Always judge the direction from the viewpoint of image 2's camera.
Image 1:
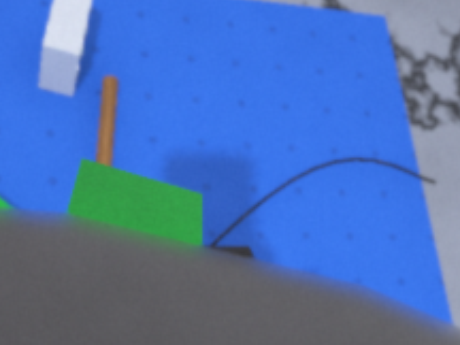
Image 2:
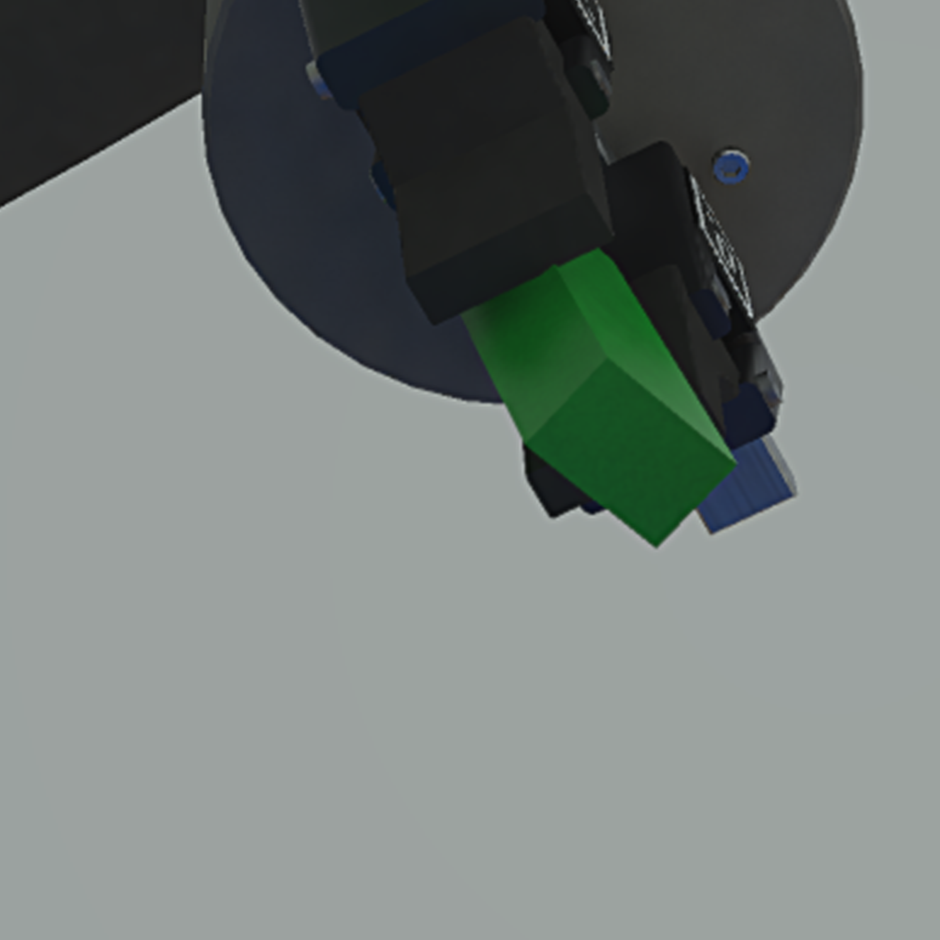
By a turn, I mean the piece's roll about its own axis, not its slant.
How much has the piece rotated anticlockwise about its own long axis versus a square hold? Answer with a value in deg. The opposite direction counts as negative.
18
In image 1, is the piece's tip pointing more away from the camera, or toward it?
away
